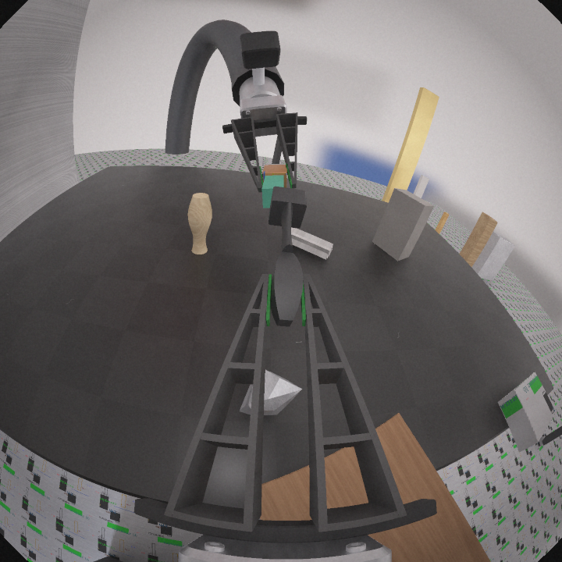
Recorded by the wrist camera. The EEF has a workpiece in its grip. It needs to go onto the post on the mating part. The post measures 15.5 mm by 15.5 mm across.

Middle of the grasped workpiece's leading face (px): [287, 200]
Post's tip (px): [272, 198]
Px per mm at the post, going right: 1.4
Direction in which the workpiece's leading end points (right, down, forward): [0.02, -0.86, 0.52]
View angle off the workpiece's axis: 39 degrees
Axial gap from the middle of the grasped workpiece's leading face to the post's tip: 18.2 mm
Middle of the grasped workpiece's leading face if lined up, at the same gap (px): [271, 208]
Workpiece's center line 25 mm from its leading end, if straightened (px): [287, 217]
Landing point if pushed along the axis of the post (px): [286, 190]
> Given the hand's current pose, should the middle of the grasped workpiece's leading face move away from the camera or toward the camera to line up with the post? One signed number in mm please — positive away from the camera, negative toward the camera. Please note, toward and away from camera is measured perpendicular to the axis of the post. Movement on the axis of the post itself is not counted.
6.7
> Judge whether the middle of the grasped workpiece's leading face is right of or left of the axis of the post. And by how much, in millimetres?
9.8 mm right
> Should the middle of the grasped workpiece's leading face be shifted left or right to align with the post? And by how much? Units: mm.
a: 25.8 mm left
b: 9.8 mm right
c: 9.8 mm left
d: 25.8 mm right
c
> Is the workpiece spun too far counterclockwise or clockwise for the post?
Clockwise
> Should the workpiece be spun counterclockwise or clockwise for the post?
Counterclockwise
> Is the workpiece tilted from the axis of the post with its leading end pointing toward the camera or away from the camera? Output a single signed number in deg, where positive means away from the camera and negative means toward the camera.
-16
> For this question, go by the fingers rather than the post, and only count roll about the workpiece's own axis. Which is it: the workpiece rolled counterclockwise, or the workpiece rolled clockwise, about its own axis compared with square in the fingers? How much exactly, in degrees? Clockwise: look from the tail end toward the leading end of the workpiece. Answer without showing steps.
10 degrees clockwise
